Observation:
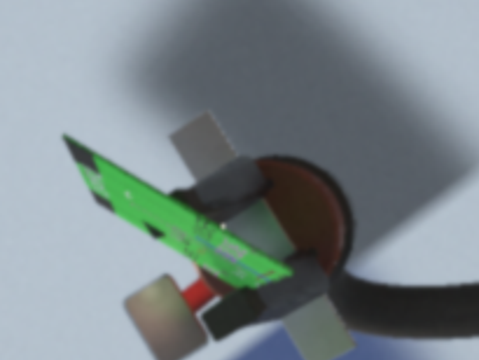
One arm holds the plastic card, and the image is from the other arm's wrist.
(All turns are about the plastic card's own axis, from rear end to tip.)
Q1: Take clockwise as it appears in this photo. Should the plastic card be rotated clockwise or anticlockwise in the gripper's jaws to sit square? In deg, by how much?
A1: Clockwise, 28.0°
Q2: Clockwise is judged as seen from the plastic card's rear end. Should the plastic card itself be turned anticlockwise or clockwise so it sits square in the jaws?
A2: Anticlockwise
